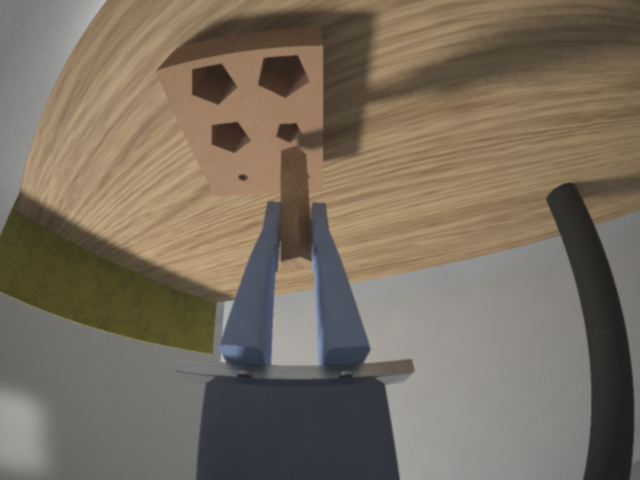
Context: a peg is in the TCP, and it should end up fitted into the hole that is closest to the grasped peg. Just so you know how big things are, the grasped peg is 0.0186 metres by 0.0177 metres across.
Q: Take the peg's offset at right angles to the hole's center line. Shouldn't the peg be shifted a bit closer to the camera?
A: Yes
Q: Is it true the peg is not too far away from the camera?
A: No
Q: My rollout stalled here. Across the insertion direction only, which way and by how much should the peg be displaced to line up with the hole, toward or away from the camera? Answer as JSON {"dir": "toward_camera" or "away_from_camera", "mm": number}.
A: {"dir": "toward_camera", "mm": 12.2}
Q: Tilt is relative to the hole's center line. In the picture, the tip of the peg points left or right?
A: left
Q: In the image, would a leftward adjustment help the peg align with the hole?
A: Yes
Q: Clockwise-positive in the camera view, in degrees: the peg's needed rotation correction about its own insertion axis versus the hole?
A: 18°
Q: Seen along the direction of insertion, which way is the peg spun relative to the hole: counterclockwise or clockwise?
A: It's spun counterclockwise.
